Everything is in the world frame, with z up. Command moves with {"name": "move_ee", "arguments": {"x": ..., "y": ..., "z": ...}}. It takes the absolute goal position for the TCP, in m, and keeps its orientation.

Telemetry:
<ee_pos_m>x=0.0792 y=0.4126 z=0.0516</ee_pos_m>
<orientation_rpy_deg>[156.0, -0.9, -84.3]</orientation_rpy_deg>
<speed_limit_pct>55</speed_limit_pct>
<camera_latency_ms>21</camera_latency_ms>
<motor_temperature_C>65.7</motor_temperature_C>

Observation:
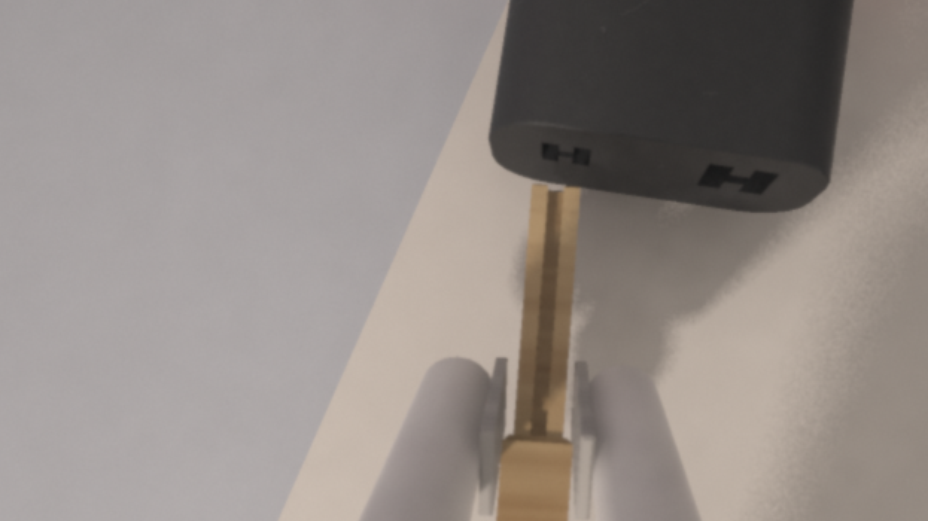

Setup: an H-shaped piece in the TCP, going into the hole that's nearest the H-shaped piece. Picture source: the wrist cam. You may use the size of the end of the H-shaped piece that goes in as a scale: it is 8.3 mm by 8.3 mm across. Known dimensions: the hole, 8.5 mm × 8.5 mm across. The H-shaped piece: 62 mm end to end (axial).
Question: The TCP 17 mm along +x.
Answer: {"name": "move_ee", "arguments": {"x": 0.0962, "y": 0.4126, "z": 0.0516}}

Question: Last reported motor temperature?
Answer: 65.7 C
